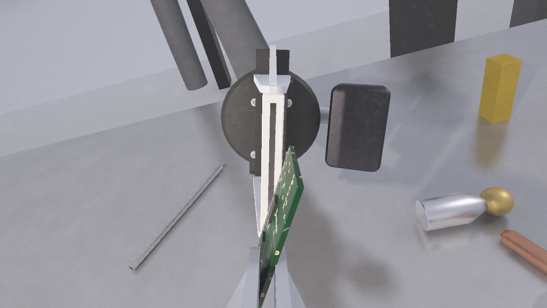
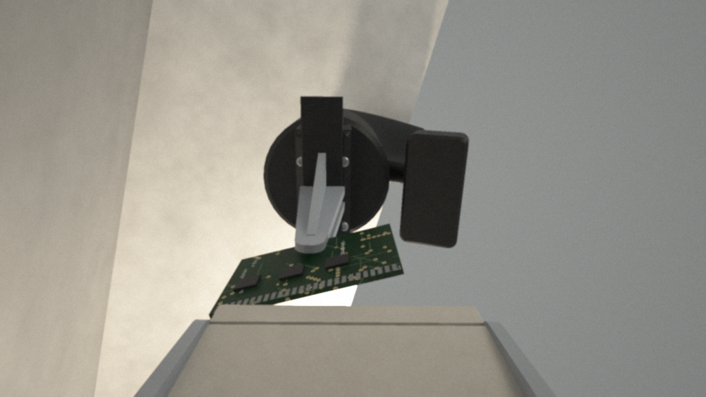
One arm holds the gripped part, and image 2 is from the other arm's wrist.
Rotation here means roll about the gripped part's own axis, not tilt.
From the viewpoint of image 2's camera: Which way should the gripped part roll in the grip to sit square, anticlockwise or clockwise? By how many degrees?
Clockwise, 15.1°
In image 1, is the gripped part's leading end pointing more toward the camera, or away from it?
Away
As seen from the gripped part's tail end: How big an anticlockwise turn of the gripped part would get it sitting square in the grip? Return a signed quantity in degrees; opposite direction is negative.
15.1
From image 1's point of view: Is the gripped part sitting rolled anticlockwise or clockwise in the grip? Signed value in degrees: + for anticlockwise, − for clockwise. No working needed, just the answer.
-15.1
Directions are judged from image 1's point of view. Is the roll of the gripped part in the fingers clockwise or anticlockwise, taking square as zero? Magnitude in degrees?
Clockwise, 15.1°
